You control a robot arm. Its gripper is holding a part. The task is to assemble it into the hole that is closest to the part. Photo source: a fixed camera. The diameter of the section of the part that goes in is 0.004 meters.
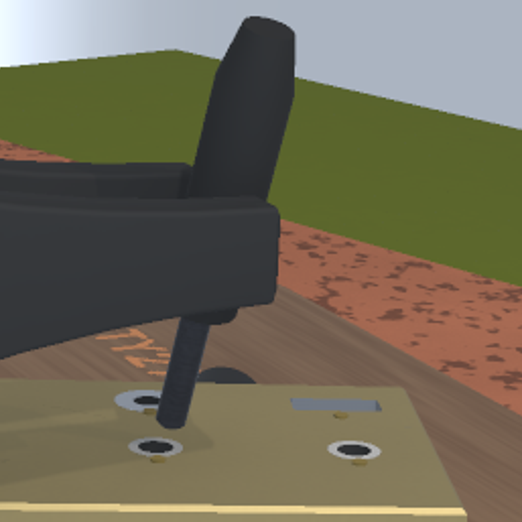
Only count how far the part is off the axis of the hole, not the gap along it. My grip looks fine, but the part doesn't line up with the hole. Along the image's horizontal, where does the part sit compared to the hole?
To the right of it.
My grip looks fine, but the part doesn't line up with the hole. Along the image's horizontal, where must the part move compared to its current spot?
To the left of it.
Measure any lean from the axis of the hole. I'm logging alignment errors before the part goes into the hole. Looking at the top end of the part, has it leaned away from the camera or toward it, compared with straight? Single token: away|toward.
toward
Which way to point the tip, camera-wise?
Toward the camera.
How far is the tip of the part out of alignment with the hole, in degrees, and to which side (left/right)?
10 degrees, left
